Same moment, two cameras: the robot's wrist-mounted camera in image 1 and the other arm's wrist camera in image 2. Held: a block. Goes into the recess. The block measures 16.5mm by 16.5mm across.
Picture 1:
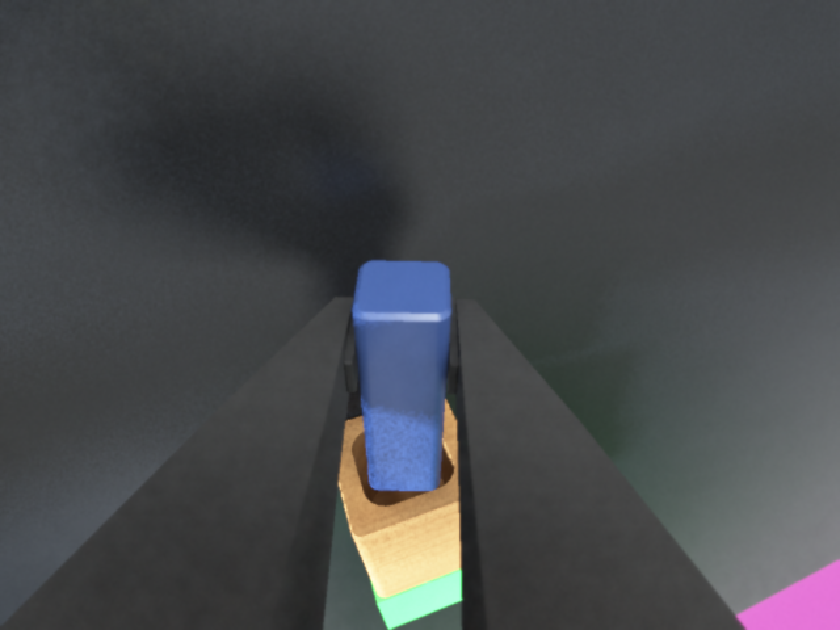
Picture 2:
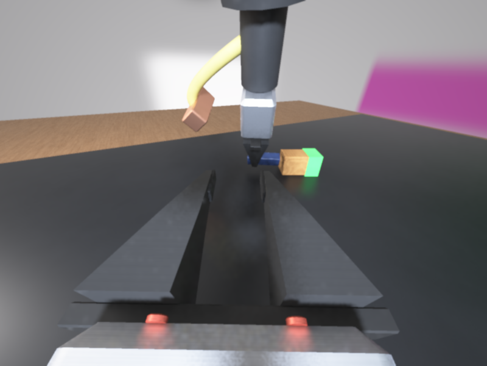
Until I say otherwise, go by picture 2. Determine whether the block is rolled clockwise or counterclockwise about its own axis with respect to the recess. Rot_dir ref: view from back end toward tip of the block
Clockwise
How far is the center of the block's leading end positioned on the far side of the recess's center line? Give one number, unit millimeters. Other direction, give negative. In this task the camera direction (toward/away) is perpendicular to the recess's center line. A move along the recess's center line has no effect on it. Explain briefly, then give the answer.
Picture 2: tip at x=279, y=159, recess at x=281, y=162
Picture 1: tip at x=405, y=462, recess at x=401, y=456
Let g be the gap along the axis, d the offset away from picture 2's camera, and s the offset downward in picture 2
s ≈ -4.3 mm
In picture 2 it looks 4.1 mm out along the axis: 0.97 g + 0.26 d = 4.1
In picture 1 it looks 0.5 mm across the axis (right is positive): 0.85 d - 0.53 s = 0.5
Solving: g = 4.8 mm, d = -2.1 mm
So: -2.1
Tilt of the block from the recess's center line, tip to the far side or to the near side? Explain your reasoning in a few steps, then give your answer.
If it were straight, the block would be seen about 76° from end-on
It's seen about 82° from end-on
Its back end leans 82 - 76 = 6° to the far side, so its tip points to the near side
So: Near side
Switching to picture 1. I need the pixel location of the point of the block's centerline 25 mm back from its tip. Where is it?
x=404, y=393
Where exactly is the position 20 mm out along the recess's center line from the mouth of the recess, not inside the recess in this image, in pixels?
x=391, y=409
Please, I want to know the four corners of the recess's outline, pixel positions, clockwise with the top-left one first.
x=347, y=436, x=429, y=408, x=461, y=479, x=369, y=513
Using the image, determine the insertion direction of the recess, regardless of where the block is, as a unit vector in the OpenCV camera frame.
[0.10, 0.70, 0.71]
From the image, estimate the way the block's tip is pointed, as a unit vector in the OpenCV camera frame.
[-0.01, 0.74, 0.68]
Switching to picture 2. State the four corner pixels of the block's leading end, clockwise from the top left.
x=279, y=153, x=280, y=159, x=278, y=165, x=278, y=159
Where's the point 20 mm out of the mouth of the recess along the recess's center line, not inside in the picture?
x=269, y=162
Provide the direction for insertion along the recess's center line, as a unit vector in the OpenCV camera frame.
[1.00, 0.00, 0.05]
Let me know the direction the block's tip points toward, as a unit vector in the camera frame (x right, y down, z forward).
[1.00, 0.06, -0.06]
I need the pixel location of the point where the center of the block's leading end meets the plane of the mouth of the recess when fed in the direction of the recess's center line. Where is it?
x=282, y=159
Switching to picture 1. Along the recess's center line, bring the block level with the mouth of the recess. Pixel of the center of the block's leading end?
x=407, y=472
